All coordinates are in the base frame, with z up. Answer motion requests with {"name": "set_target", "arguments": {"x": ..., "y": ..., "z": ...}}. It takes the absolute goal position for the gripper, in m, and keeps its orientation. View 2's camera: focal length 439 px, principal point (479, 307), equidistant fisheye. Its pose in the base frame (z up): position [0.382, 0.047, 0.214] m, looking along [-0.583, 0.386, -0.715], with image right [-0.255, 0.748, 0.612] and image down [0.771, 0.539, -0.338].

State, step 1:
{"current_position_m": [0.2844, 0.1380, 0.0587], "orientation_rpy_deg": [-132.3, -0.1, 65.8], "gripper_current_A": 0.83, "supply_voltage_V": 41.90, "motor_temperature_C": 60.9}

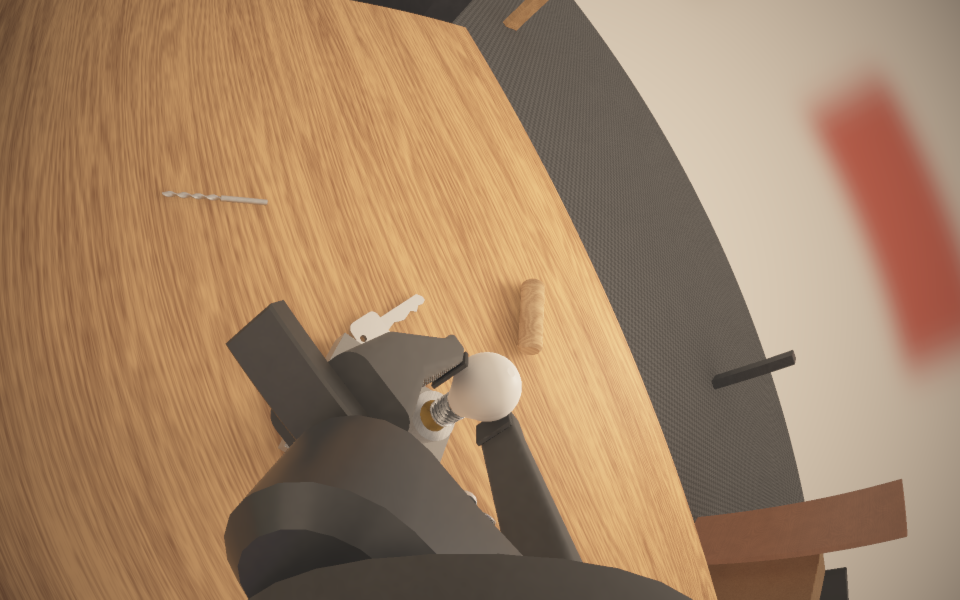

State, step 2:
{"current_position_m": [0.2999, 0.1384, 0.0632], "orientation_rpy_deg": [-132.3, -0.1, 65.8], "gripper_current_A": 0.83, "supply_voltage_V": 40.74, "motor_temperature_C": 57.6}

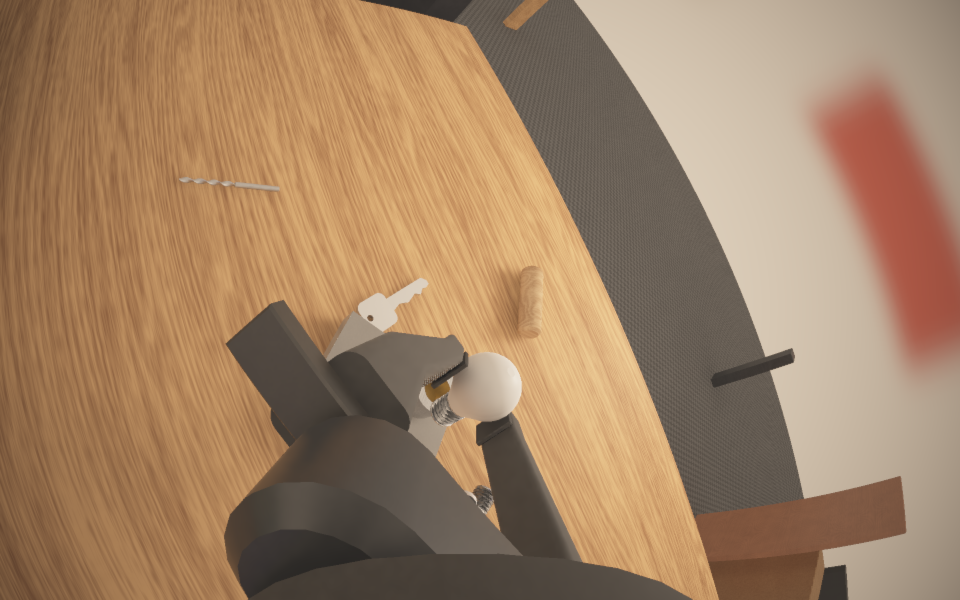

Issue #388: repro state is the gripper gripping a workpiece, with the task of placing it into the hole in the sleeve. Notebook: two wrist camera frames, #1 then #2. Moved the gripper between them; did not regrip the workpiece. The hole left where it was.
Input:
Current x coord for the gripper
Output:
0.2999 m
